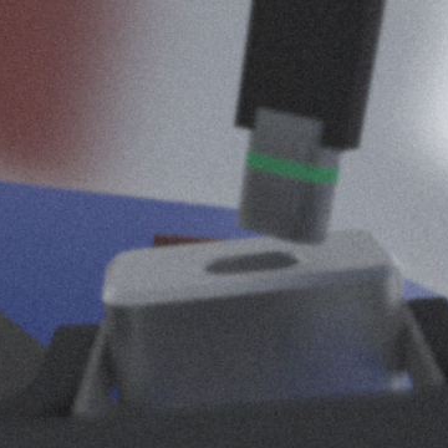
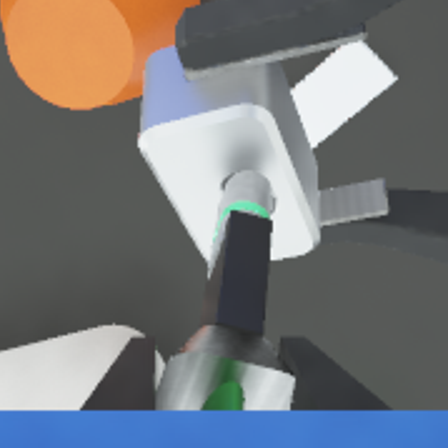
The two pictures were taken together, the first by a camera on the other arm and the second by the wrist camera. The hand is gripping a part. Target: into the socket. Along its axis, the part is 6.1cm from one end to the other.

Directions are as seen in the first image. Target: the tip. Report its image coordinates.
x=281, y=233
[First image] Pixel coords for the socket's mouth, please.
x=252, y=262
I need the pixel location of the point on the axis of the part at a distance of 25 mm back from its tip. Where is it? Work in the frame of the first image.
x=312, y=36
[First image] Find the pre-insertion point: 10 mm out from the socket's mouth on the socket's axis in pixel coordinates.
x=246, y=187
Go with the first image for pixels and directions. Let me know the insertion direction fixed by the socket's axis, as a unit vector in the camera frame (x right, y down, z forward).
[0.05, 0.94, 0.35]
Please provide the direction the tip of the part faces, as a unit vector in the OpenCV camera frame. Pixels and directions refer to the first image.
[-0.17, 0.94, 0.30]
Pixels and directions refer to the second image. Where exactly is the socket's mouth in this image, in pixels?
x=249, y=198
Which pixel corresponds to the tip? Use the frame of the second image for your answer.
x=244, y=200
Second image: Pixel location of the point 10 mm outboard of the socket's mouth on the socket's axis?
x=249, y=246
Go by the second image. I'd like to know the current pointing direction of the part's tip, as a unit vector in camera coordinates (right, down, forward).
[0.13, -0.75, 0.65]
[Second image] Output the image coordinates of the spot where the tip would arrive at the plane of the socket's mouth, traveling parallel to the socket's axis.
x=244, y=182
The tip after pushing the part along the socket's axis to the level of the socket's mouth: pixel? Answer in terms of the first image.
x=283, y=260
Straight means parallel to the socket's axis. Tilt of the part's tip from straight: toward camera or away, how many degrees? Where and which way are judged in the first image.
Toward, 2°
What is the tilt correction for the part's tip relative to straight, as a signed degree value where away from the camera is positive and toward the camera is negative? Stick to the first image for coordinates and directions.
+2°
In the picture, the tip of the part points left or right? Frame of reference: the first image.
left
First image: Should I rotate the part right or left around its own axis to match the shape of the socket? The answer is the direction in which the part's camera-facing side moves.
Right
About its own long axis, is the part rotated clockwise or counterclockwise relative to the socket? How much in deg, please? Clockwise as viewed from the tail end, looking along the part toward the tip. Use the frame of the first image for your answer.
Clockwise, 33°
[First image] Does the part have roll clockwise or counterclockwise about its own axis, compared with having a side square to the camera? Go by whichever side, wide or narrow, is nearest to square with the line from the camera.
Clockwise
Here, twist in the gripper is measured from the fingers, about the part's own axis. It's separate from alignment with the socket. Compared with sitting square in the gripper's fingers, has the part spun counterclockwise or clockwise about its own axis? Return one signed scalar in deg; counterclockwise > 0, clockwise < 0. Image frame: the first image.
-12
